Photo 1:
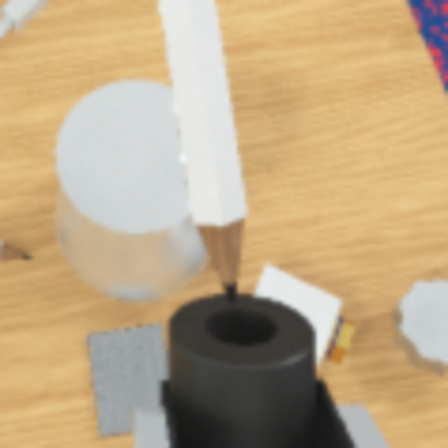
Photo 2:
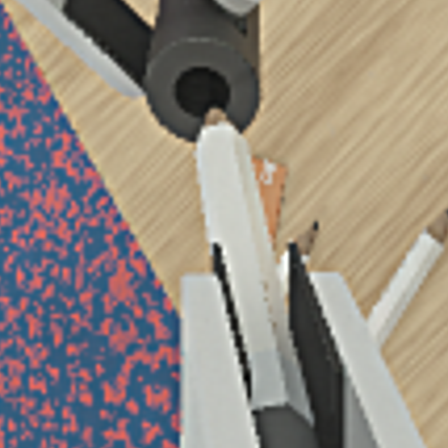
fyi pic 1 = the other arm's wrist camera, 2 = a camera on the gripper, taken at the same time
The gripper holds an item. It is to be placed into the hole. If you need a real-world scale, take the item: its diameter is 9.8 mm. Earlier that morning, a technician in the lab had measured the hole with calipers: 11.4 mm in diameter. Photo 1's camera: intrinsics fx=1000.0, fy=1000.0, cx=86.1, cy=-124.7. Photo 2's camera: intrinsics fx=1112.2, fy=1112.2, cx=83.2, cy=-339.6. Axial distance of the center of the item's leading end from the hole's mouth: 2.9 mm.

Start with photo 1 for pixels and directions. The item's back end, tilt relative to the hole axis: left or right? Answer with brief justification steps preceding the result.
Leading end at [232, 301]
30 mm back along its center line: [204, 115]
If it were straight, that would be at [231, 116]
The difference has a component of 27.2 px left
At about 6.37 px/mm, that's 27.2 / 6.37 = 4.3 mm
Its back end leans asin(4.3 / 30) = 8° that way, so its leading end points right
Final answer: left
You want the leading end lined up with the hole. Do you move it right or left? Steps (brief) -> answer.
Leading end at [232, 301], hole at [241, 326]
Gap along the axis ≈ 2.9 mm
Pushed straight in, it lands at [232, 319]
Its miss has a component of 8.6 px left
Scale that way ≈ 6.4 px/mm
Offset = 8.6 / 6.4 = 1.3 mm
Final answer: right
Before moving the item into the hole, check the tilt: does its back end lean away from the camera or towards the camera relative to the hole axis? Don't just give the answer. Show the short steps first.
If it were straight, the item would be seen about 64° from end-on
It's seen about 66° from end-on
Its back end leans 66 - 64 = 2° away from the camera, so its leading end points towards the camera
Final answer: away
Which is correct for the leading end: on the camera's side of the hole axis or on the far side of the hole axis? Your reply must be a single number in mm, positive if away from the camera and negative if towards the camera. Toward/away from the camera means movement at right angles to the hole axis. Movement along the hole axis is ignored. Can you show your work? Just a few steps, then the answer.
Photo 1: leading end at [232, 301], hole at [241, 326]
Photo 2: leading end at [213, 106], hole at [202, 92]
Let g be the gap along the axis, d the offset away from photo 1's camera, and s the offset to the right in photo 1
s ≈ -1.3 mm
In photo 1 it looks 3.6 mm out along the axis: 0.89 g + 0.46 d = 3.6
In photo 2 it looks 2.4 mm across the axis (right is positive): 0.63 d - 0.77 s = 2.4
Solving: g = 2.9 mm, d = 2.2 mm
Final answer: 2.2
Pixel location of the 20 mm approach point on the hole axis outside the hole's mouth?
[240, 202]
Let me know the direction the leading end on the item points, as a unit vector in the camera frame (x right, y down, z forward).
[0.15, 0.99, 0.01]
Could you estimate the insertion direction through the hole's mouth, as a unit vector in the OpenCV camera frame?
[0.01, 1.00, 0.06]
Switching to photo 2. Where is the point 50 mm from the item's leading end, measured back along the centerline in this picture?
[246, 277]
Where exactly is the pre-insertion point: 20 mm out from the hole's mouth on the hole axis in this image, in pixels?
[197, 154]
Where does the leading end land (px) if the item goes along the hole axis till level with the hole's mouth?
[213, 97]
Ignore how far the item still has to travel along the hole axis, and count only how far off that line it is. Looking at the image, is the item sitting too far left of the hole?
No
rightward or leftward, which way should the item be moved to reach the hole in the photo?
leftward
